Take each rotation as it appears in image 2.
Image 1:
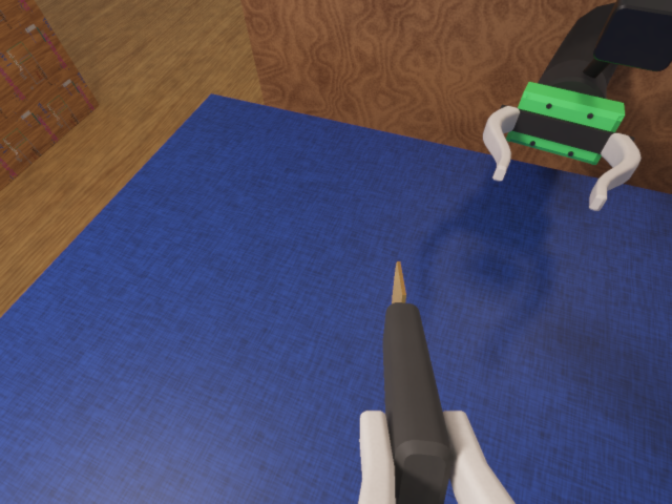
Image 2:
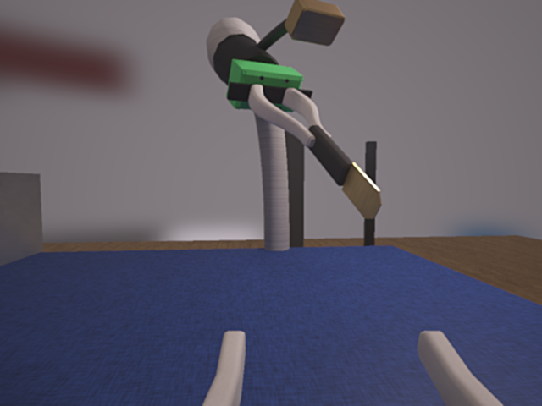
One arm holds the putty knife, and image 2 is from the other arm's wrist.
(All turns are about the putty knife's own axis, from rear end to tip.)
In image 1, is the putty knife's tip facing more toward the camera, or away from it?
Away

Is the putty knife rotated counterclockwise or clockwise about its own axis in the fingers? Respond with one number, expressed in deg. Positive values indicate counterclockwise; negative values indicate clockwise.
3
